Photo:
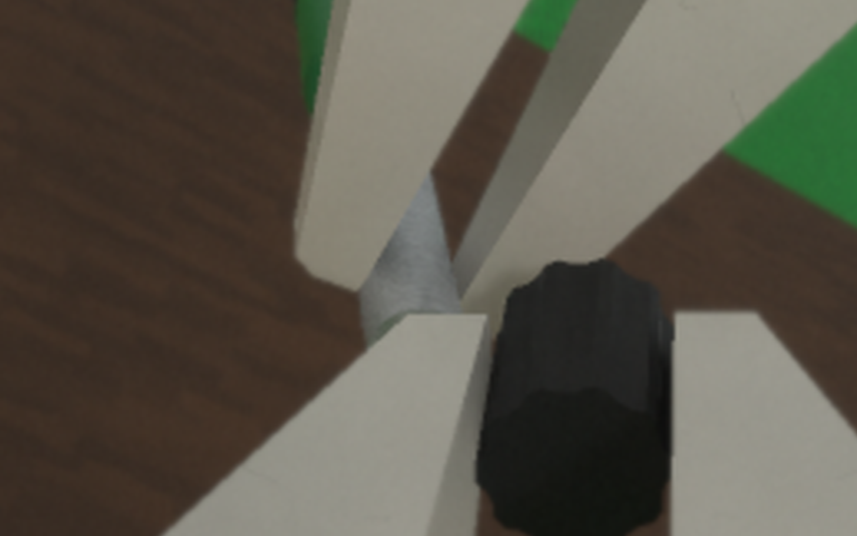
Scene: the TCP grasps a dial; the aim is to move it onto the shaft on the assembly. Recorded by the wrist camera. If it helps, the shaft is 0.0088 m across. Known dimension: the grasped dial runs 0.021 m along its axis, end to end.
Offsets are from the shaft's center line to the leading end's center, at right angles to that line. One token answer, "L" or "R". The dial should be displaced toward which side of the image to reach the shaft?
L

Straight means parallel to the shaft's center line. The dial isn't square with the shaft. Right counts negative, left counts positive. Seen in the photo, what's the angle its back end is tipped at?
12°
